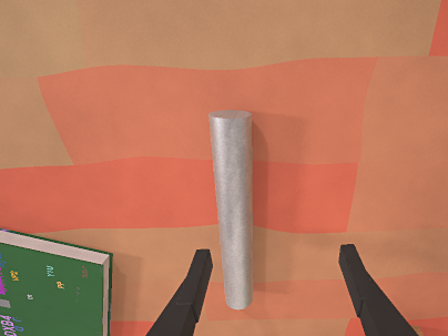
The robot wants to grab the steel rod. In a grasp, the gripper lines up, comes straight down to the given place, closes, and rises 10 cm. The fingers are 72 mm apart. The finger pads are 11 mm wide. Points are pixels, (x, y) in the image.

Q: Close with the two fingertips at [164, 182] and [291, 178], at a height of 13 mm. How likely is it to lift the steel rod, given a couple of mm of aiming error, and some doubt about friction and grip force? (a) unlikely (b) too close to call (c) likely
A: b
